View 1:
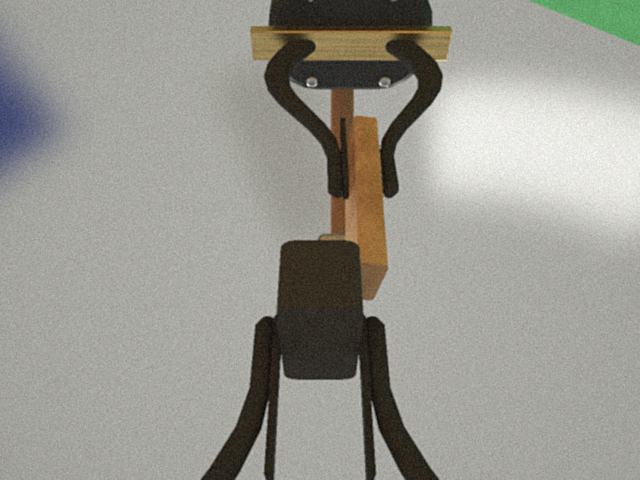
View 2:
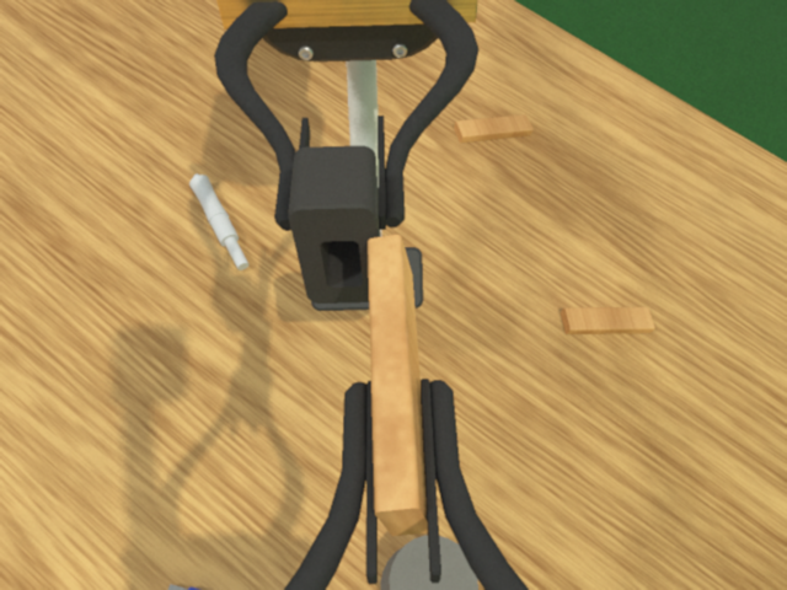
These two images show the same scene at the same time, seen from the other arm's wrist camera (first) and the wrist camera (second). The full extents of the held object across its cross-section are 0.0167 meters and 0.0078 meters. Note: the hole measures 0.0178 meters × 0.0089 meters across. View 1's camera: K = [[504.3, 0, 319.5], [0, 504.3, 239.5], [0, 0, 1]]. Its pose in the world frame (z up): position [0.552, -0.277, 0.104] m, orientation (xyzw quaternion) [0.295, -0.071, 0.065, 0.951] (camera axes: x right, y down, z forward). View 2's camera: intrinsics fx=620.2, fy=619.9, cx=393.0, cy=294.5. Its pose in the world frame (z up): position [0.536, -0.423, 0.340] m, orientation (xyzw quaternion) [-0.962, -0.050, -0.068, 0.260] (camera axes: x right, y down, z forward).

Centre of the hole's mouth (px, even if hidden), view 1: (322, 278)
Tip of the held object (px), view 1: (366, 282)
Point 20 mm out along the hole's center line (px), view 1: (322, 220)
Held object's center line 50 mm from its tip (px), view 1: (361, 155)
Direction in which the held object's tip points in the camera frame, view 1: [-0.02, 0.77, -0.63]
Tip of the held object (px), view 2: (390, 259)
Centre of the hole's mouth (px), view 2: (342, 265)
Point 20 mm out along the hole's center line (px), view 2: (339, 338)
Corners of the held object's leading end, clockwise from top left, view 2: (366, 239), (400, 233), (413, 277), (381, 282)
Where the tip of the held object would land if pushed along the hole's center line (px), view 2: (390, 258)
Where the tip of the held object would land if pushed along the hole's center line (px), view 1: (366, 283)

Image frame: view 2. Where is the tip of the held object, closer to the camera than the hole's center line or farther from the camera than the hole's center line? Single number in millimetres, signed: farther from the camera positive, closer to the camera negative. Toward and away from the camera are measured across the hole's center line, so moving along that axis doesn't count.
-2.8

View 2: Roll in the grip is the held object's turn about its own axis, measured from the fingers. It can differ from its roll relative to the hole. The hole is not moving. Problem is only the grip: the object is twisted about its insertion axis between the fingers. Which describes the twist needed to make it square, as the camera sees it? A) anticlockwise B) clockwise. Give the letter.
B

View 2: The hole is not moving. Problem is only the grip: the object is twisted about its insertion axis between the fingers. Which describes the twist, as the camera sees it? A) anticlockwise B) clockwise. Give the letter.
A

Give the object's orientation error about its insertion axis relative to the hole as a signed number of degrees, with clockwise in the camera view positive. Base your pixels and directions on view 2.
-10°

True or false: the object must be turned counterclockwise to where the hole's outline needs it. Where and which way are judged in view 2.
False

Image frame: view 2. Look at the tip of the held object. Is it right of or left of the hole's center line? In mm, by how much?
Right, 11.4 mm

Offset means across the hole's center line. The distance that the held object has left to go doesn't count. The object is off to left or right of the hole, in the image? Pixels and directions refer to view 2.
Right

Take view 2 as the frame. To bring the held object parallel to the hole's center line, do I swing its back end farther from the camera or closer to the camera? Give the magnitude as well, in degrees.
0 degrees

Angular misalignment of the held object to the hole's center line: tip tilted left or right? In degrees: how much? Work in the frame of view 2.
Left, 1 degree

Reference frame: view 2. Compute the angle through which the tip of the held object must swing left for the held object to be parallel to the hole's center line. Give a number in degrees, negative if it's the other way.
-1

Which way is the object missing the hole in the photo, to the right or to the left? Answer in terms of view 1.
It's missing it to the right.

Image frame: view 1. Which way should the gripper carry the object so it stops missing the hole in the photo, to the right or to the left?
It should carry it to the left.
